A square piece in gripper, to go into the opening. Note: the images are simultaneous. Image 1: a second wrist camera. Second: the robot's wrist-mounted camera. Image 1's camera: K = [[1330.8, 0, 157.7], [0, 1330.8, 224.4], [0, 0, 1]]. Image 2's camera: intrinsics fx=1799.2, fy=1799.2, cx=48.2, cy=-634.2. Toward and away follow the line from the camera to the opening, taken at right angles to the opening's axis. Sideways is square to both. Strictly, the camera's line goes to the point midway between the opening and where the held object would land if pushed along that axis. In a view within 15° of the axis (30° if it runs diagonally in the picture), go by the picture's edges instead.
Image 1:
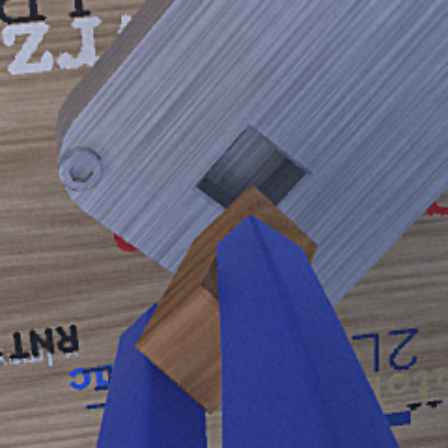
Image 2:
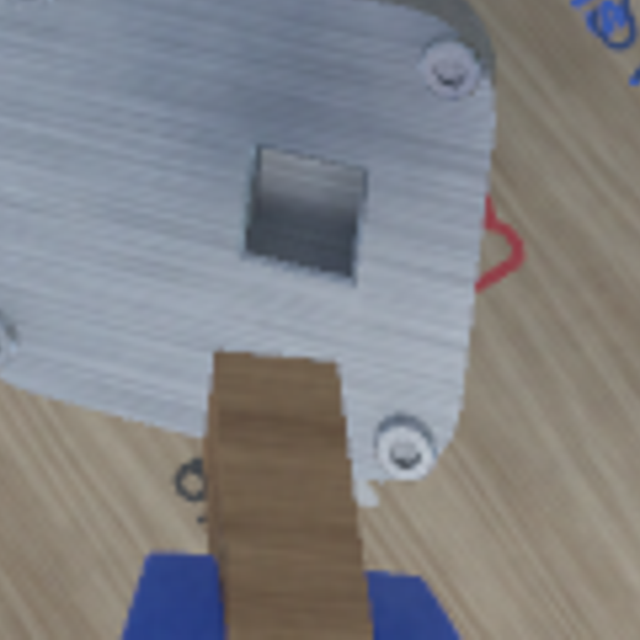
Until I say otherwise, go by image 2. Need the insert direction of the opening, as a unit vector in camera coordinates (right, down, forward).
[0.25, 0.00, 0.97]
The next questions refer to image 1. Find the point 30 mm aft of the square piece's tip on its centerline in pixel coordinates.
(207, 347)
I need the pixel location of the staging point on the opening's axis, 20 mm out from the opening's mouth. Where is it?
(278, 237)
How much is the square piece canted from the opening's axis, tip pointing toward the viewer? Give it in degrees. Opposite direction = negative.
-10
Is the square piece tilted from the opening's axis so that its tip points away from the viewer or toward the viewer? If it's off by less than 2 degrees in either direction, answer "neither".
Away
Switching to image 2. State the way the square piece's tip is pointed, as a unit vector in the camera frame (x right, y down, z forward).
[0.04, -0.31, 0.95]
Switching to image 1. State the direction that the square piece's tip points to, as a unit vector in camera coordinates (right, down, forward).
[0.26, -0.41, 0.88]
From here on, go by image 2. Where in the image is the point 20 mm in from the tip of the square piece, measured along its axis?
(285, 588)
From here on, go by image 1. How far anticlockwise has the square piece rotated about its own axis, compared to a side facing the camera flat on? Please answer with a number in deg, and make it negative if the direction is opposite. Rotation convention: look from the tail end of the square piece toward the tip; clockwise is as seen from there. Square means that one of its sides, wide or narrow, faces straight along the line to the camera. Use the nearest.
-20
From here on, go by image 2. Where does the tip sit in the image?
(269, 397)
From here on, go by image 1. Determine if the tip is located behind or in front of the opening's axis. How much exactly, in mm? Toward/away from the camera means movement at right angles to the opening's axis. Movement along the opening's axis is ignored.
In front, 5.1 mm
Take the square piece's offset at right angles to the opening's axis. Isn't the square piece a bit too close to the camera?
Yes
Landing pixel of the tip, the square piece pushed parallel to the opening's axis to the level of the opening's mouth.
(223, 162)
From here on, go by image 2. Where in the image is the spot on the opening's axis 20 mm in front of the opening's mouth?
(280, 301)
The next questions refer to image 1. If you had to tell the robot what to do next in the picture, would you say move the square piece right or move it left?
I'd say move it right.
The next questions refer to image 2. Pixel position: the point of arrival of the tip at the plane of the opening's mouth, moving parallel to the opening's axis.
(300, 265)
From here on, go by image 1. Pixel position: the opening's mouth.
(252, 181)
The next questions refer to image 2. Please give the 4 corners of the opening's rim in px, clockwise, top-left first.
(255, 149), (363, 173), (350, 280), (242, 254)
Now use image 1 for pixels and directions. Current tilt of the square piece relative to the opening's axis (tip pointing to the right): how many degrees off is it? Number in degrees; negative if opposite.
20
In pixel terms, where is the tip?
(256, 240)
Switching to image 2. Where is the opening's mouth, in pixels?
(302, 214)
